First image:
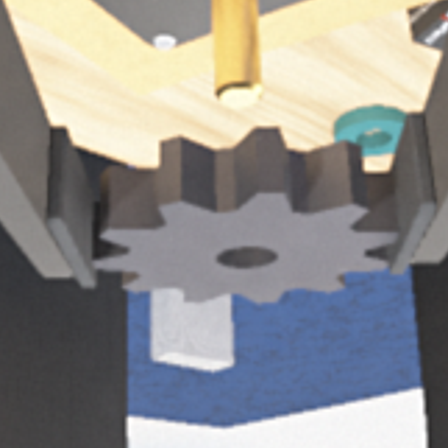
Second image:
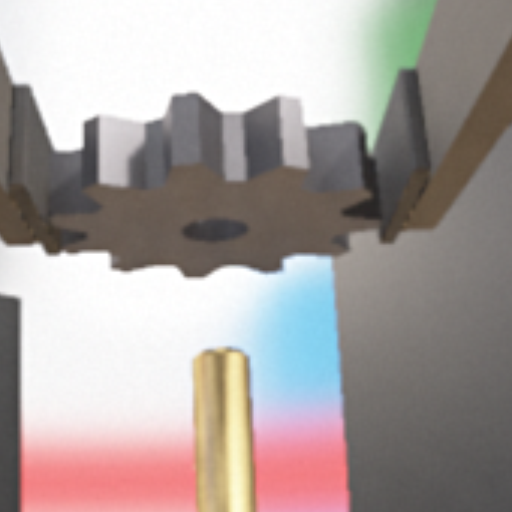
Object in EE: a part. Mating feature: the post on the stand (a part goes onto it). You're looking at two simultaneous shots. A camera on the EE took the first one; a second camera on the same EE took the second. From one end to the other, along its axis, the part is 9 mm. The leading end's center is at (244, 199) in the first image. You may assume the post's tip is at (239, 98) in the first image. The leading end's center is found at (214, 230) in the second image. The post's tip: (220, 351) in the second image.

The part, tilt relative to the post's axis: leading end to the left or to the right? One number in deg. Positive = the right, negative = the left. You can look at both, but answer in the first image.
0.0
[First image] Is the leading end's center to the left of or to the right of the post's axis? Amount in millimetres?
0.0 mm
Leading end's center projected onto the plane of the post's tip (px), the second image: (220, 353)
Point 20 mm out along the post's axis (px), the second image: (214, 209)
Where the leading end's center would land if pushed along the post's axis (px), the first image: (239, 101)
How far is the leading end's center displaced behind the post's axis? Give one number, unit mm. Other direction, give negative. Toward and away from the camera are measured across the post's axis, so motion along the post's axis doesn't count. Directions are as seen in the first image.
+0.8
